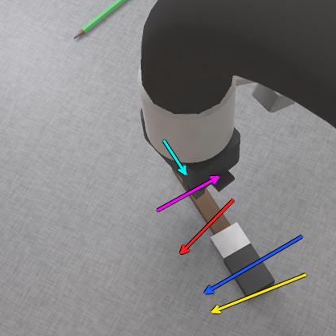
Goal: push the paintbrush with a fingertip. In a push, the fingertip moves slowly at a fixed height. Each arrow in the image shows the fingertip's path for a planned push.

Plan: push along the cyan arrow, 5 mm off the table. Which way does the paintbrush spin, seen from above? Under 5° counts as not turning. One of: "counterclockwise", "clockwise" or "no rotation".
no rotation
